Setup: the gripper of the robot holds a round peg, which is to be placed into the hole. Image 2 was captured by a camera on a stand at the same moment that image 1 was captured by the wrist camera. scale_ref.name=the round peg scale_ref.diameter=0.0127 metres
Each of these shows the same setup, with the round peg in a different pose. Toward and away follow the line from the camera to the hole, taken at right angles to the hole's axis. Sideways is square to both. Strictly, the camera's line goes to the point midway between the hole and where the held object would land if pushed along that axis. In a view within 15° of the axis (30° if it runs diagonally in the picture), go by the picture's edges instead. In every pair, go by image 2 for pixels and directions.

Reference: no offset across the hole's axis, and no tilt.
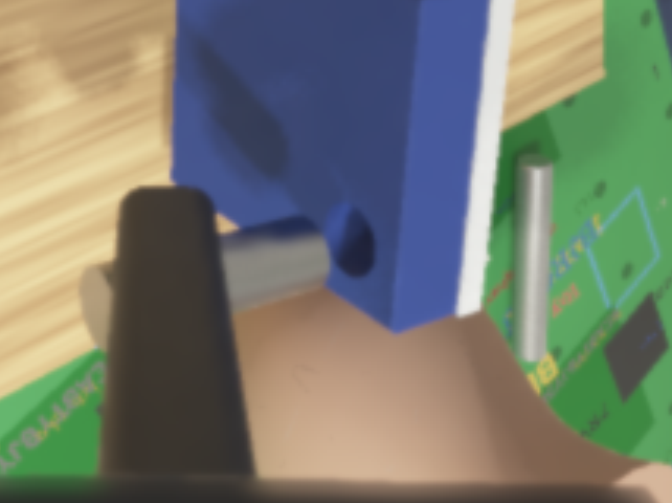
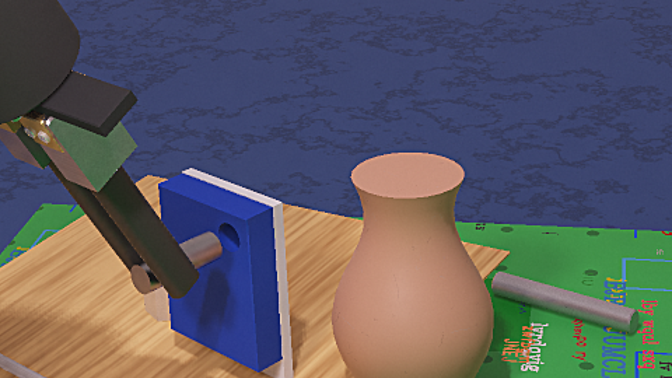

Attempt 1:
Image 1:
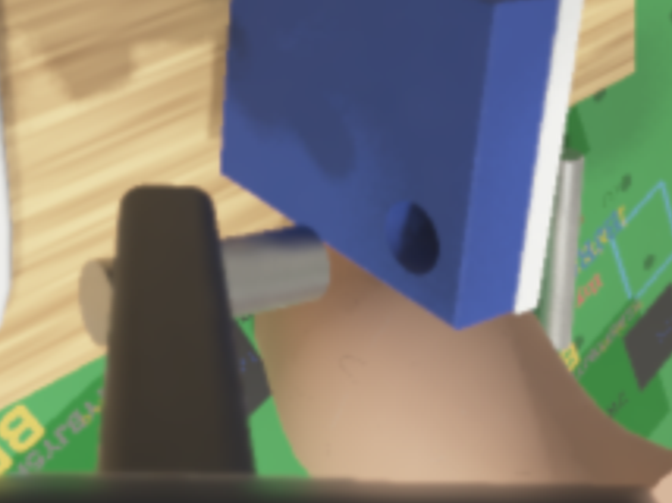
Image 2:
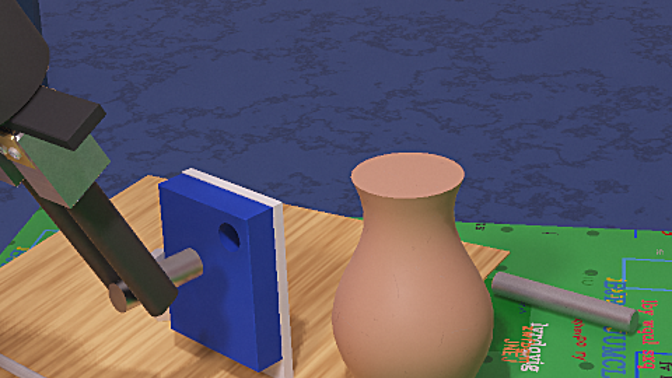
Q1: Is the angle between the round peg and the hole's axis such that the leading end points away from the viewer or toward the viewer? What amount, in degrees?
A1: toward, 3 degrees
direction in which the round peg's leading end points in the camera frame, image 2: [0.76, -0.28, 0.58]
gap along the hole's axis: 21.7 mm

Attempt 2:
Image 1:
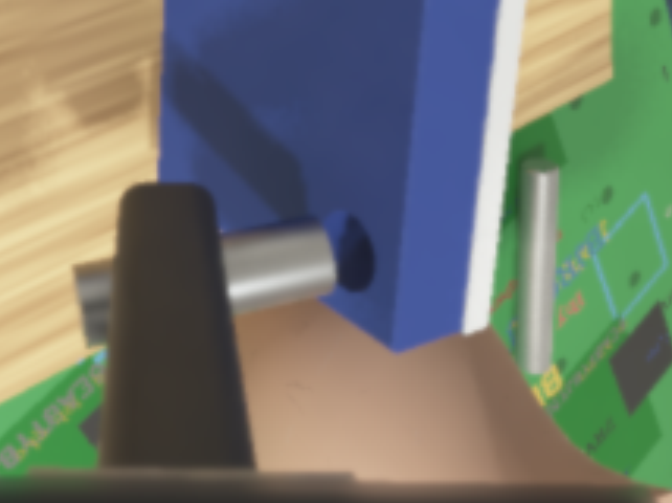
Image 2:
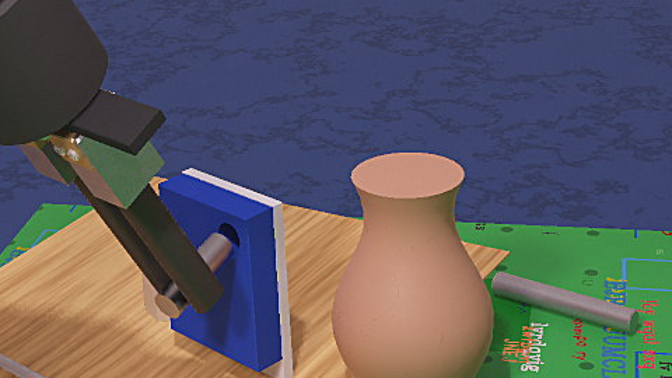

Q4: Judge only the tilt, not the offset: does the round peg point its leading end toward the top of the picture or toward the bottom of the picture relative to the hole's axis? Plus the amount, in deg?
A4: up, 19 degrees
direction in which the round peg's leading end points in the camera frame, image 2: [0.57, -0.56, 0.60]
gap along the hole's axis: 4.5 mm
